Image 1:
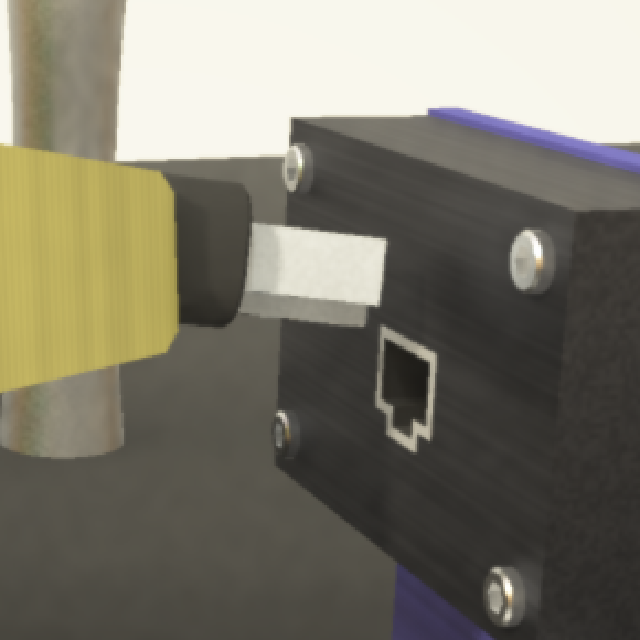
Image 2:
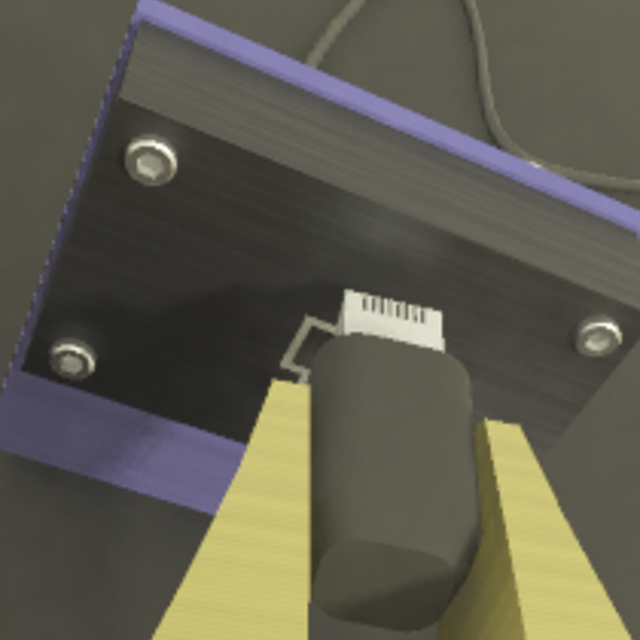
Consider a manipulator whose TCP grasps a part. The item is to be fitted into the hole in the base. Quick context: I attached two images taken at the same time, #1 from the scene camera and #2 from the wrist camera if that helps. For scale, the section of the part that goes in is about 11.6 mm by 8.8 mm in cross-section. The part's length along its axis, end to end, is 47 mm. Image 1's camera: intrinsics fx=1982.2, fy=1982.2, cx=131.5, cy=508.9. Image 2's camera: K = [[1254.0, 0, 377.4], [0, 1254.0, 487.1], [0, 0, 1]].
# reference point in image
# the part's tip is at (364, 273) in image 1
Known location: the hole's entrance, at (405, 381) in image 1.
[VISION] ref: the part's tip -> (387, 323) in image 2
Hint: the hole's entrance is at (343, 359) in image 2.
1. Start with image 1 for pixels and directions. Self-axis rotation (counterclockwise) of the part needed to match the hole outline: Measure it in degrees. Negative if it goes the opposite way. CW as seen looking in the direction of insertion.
-11.3
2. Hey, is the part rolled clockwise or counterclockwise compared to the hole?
Counterclockwise
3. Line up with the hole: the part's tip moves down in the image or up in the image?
Down
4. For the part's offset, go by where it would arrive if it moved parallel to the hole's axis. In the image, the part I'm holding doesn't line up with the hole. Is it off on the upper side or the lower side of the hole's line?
upper
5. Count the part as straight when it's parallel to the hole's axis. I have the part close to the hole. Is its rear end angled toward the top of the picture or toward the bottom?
Top
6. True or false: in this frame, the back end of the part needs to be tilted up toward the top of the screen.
False
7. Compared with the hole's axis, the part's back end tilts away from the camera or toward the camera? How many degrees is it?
2.6 degrees away
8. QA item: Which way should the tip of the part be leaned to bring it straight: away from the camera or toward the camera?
The tip should be leaned 2.6° away from the camera.
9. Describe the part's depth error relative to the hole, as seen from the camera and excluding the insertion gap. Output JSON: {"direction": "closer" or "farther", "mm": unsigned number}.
{"direction": "closer", "mm": 3}
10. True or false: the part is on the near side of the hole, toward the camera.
True
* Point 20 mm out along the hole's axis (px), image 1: (226, 390)
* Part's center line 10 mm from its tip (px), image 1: (272, 262)
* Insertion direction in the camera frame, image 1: [0.96, -0.07, 0.28]
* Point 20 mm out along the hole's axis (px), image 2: (340, 470)
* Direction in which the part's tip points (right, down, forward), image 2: [0.01, -0.61, 0.79]
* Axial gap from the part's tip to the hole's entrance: 0.006 m
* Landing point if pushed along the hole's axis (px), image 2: (386, 294)
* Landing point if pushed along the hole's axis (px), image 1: (414, 271)
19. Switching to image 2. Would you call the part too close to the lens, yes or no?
Yes
